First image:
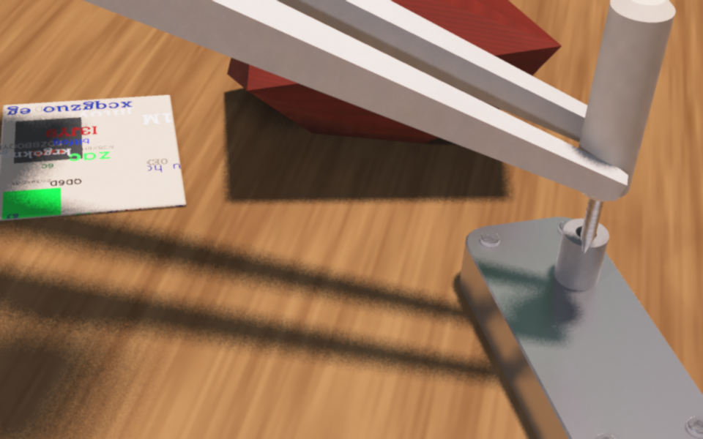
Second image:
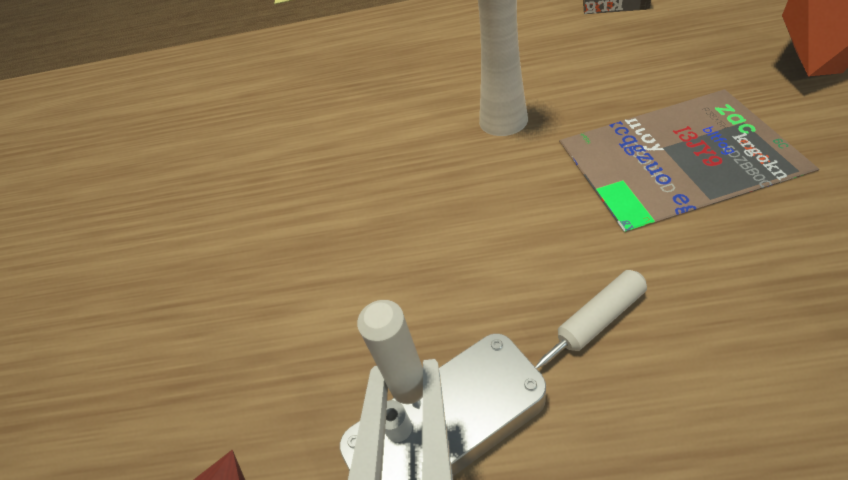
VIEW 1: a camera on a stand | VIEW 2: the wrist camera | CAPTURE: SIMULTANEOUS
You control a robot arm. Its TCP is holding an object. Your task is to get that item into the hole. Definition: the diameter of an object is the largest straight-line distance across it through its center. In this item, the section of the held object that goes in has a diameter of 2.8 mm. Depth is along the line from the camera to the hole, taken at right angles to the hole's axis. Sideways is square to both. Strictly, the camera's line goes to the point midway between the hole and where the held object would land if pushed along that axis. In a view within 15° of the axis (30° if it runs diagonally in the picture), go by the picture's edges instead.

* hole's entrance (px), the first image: [586, 232]
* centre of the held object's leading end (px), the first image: [583, 252]
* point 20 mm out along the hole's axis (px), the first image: [605, 151]
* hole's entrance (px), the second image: [391, 414]
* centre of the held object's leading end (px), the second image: [419, 408]
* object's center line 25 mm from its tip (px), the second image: [403, 373]
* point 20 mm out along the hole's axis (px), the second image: [376, 388]
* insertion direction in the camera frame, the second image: [0.16, 0.63, 0.76]
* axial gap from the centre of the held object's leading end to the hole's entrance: 2 mm
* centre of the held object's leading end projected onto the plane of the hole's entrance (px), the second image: [420, 411]
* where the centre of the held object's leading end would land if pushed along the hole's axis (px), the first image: [581, 260]

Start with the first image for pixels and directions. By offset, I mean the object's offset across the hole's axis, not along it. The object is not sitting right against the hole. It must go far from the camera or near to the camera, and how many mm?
Far from the camera, by 9 mm.

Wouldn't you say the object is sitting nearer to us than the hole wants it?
Yes

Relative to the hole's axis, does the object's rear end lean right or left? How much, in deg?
0°
